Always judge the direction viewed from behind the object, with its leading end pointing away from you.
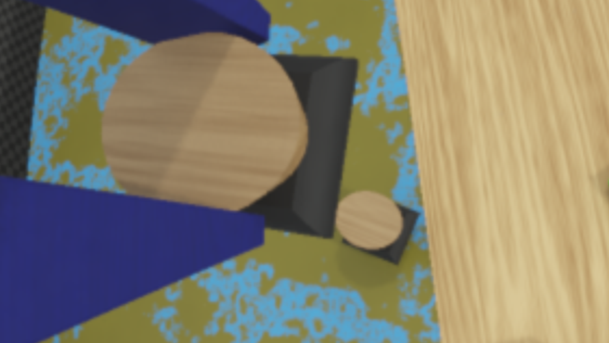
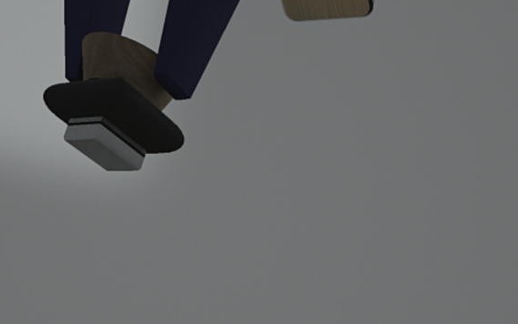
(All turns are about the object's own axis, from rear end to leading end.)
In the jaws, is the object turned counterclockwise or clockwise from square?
clockwise
